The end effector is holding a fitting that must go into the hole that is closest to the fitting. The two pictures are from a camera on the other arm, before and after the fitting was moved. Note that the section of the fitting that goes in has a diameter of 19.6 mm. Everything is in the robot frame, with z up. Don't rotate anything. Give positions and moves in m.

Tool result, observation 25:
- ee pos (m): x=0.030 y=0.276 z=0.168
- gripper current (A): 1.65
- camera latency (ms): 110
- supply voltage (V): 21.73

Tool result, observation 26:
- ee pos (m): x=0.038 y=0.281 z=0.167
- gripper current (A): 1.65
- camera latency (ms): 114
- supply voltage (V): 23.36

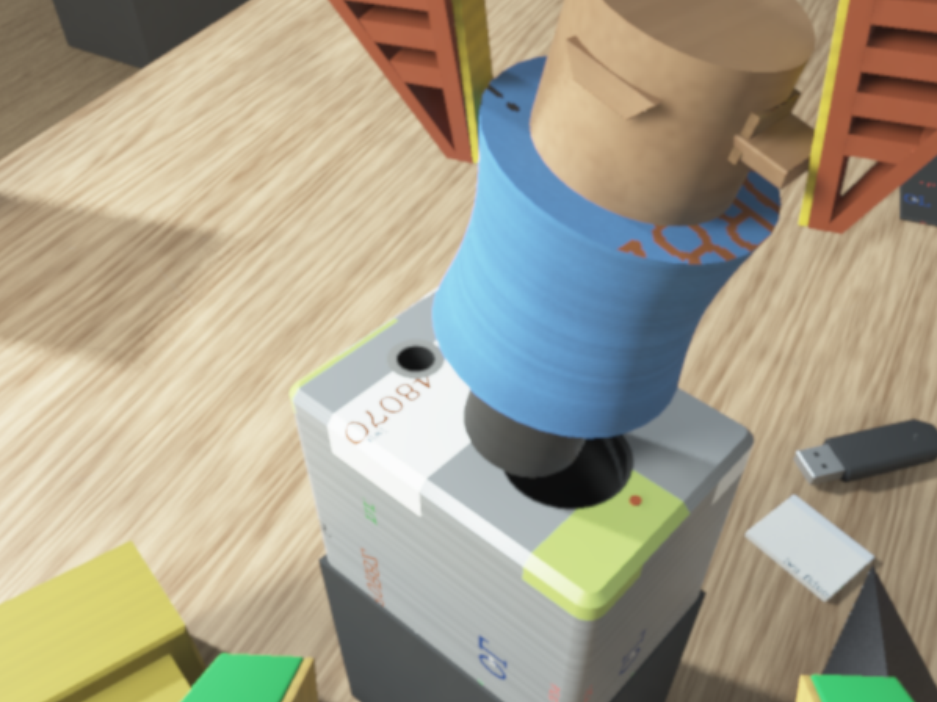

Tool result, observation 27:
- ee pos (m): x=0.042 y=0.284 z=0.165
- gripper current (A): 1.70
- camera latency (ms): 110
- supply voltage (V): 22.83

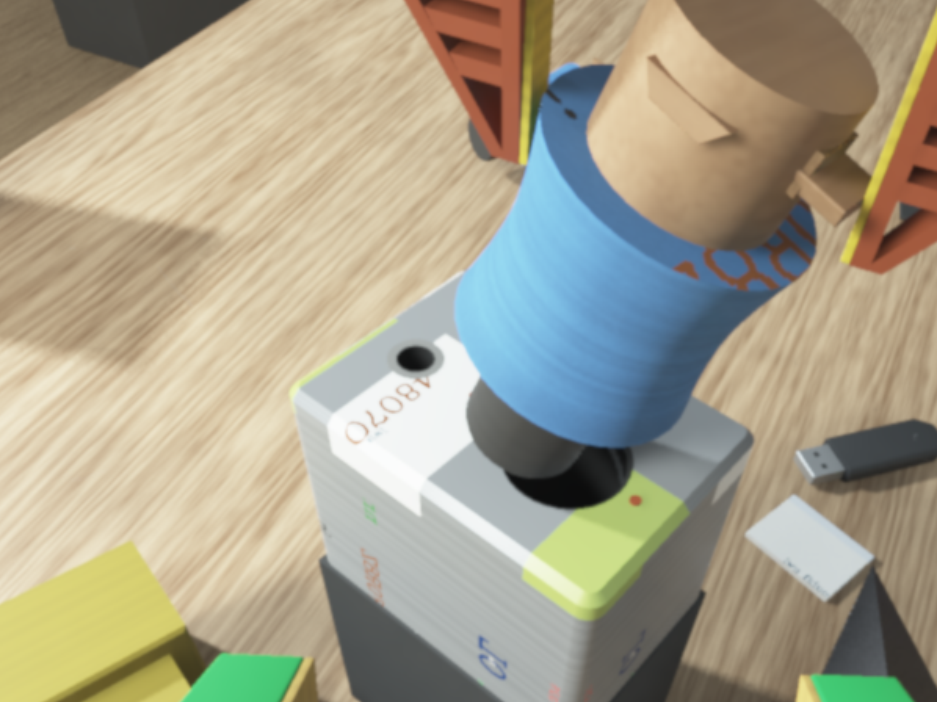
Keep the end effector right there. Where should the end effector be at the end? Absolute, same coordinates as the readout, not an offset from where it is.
x=0.042 y=0.284 z=0.165
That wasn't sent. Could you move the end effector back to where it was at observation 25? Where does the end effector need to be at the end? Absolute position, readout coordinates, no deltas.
x=0.030 y=0.276 z=0.168
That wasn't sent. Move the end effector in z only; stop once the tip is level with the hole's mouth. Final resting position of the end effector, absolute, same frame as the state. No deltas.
x=0.042 y=0.284 z=0.162
